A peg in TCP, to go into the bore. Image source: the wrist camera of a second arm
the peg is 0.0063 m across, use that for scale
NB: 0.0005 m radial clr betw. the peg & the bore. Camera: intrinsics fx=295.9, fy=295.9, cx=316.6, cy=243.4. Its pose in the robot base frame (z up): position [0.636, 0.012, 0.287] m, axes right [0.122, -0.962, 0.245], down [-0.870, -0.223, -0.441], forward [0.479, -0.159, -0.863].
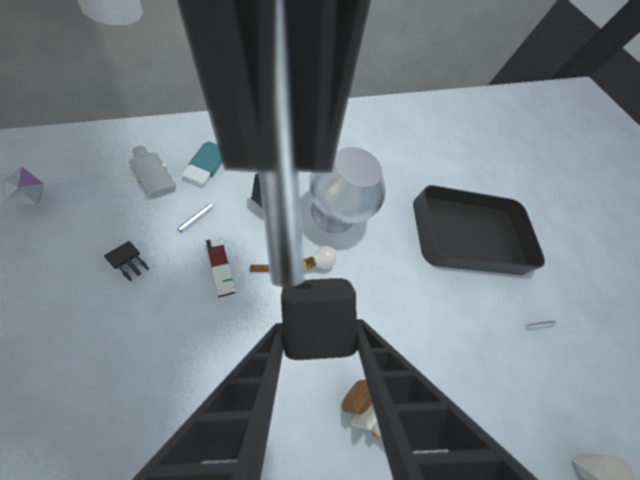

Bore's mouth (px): (302,285)
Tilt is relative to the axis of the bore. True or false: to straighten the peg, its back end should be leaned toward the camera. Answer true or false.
false
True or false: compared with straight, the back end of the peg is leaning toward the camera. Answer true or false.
true
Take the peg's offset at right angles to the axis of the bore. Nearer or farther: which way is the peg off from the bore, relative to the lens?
Nearer
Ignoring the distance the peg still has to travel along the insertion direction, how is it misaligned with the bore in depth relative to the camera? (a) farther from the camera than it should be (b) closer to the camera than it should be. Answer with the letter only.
b
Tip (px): (287,279)
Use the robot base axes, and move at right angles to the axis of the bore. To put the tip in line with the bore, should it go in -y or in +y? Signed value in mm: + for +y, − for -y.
-5.8
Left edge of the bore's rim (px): (293,286)
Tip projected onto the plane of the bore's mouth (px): (294,385)
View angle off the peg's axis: 65.0°
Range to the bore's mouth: 11.8 cm
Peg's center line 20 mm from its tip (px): (278,165)
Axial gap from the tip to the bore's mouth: 21.5 mm
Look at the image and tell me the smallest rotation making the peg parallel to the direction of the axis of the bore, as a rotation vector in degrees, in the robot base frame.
[-1, 8, -2]
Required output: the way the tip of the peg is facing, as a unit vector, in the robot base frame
[-0.67, -0.30, -0.68]
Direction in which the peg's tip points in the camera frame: [0.04, 0.95, 0.32]
